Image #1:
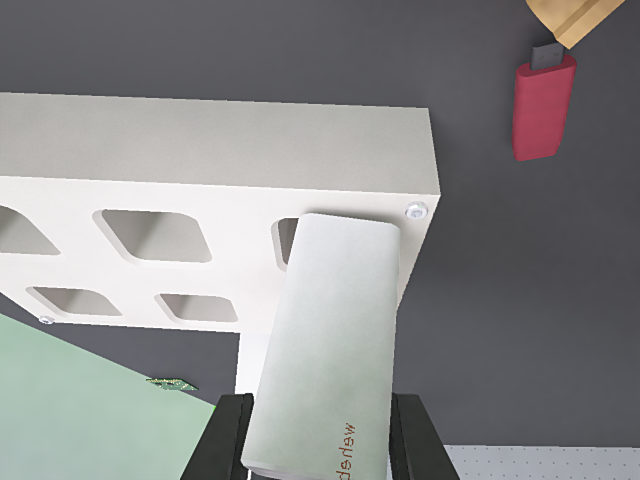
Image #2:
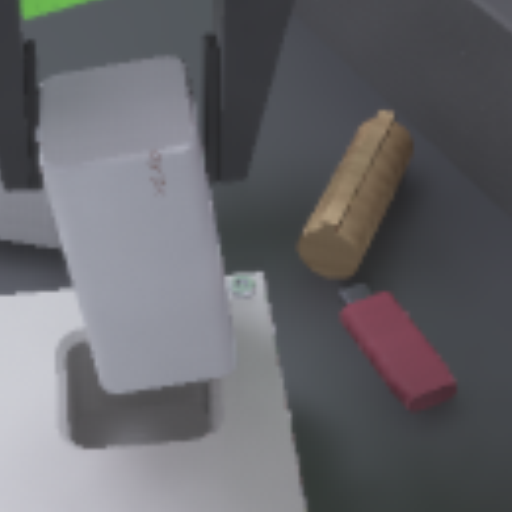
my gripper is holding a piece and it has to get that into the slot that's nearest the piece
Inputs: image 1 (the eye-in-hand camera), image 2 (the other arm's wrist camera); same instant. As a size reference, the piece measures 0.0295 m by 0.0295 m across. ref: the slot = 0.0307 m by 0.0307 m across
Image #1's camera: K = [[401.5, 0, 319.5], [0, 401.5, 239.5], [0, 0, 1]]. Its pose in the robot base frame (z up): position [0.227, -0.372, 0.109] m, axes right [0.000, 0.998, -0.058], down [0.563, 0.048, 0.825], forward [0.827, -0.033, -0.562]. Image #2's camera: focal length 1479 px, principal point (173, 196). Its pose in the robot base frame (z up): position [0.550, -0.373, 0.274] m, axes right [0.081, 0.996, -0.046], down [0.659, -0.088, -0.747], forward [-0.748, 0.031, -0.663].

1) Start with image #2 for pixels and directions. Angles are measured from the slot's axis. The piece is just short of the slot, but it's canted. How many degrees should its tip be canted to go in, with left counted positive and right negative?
+5.9°

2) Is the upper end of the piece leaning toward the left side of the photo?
Yes

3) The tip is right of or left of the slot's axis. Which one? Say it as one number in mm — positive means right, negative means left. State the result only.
6.7

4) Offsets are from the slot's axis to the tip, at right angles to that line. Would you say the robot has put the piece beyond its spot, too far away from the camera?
Yes
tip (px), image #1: (347, 245)
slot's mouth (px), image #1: (325, 251)
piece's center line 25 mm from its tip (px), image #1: (336, 320)
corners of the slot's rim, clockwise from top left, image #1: (275, 221), (377, 225), (367, 275), (283, 271)
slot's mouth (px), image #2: (138, 381)
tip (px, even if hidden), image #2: (165, 336)
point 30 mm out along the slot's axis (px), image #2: (128, 281)
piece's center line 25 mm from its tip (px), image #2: (147, 254)
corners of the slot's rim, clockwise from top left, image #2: (64, 335), (203, 323), (217, 431), (68, 445)
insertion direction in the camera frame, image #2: [0.05, 0.75, 0.66]
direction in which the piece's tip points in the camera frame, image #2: [0.15, 0.73, 0.66]
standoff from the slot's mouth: 3.4 mm
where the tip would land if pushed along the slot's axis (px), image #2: (166, 347)
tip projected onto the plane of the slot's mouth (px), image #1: (347, 236)
